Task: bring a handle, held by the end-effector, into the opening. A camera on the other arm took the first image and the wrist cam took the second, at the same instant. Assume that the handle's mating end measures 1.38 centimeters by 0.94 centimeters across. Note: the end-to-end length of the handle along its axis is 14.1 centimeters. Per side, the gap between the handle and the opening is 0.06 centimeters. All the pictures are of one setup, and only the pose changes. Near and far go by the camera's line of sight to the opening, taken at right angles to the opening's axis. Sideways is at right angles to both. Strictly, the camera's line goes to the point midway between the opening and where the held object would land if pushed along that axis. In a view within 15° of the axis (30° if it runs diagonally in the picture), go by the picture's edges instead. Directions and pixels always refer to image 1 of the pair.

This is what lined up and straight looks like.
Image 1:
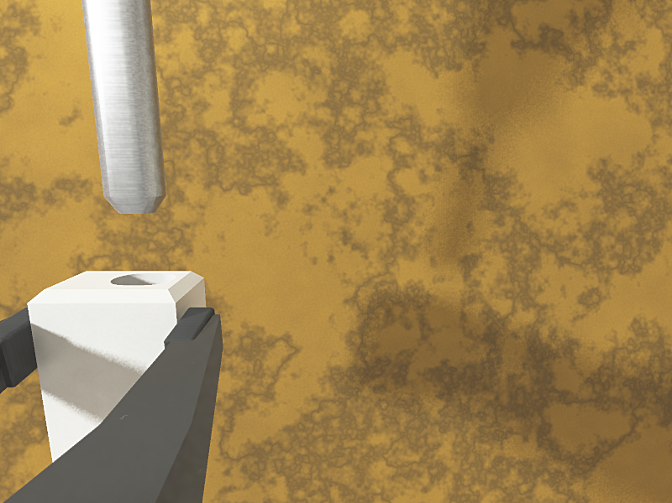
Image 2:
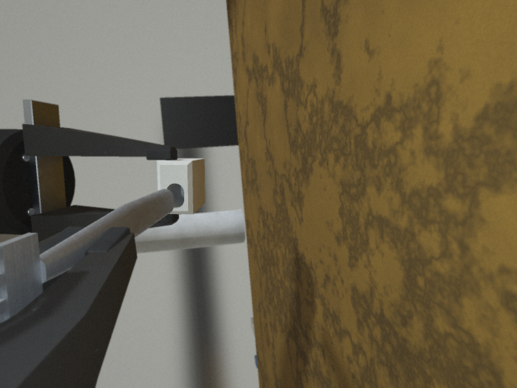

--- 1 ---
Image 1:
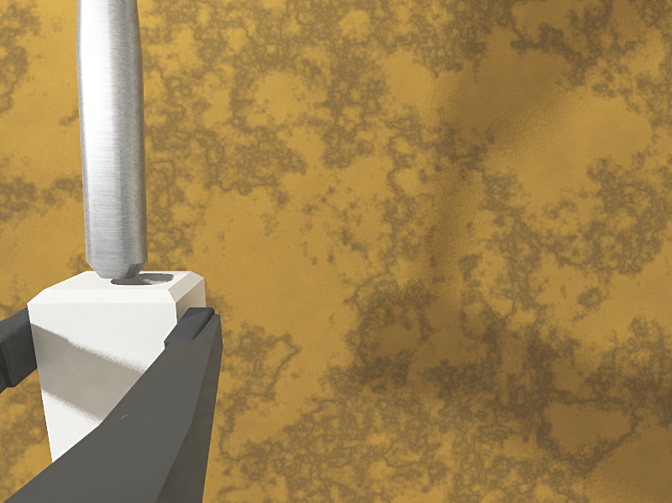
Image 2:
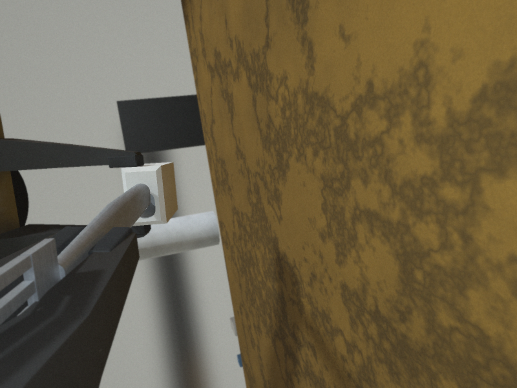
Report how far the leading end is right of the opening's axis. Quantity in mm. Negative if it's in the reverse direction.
-5.5
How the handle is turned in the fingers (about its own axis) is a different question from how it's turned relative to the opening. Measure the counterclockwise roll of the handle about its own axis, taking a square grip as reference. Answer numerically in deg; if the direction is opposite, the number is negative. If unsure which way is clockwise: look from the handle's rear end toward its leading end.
1.4
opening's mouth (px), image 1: (143, 279)
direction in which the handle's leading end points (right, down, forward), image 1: [-0.05, 0.99, 0.15]

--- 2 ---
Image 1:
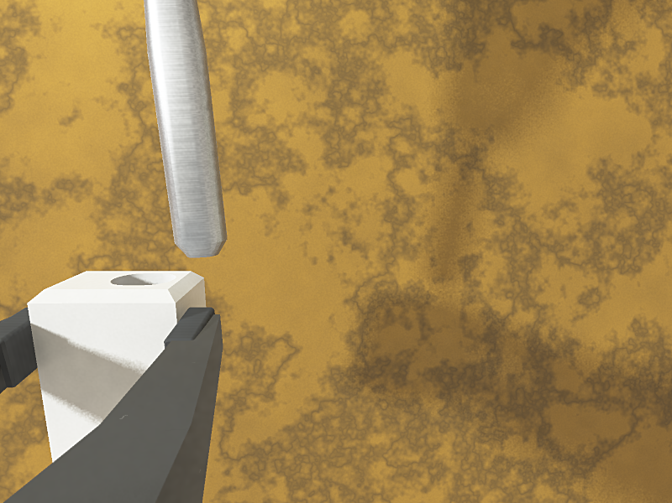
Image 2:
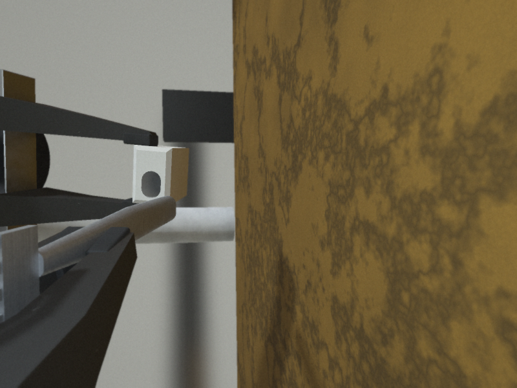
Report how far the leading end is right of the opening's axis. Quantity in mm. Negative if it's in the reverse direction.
14.8
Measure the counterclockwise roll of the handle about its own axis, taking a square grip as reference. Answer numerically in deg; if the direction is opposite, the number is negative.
-1.2
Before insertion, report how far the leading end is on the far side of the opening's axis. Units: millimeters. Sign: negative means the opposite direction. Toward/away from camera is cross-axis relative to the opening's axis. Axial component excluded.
7.0
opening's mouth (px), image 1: (143, 279)
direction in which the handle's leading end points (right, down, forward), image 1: [0.05, 0.97, 0.23]

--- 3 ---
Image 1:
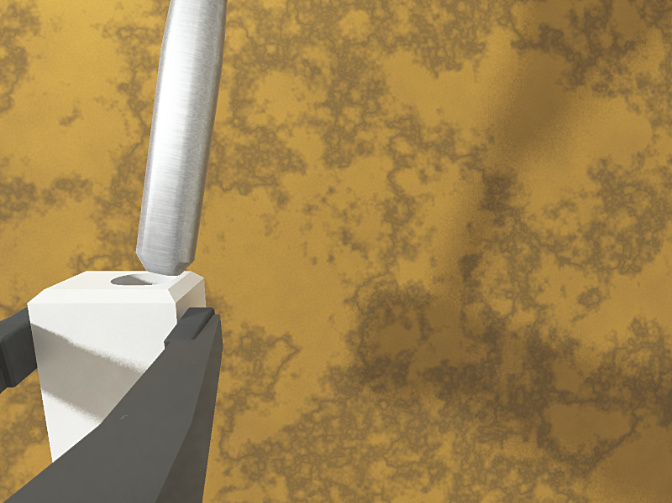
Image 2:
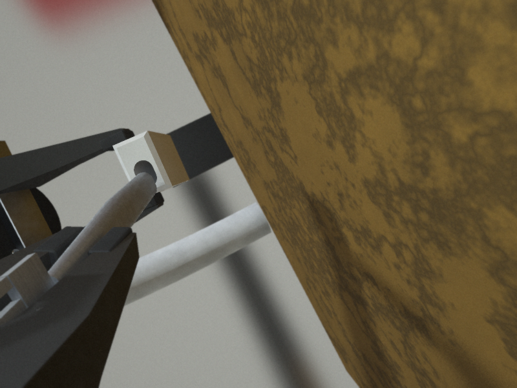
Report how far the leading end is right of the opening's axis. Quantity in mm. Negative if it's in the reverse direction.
4.6
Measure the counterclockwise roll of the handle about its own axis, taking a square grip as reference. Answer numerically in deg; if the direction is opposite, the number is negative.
18.0
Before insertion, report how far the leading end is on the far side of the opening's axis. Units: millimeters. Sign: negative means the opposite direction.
-2.3
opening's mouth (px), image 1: (143, 279)
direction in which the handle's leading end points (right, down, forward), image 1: [-0.19, 0.97, 0.14]
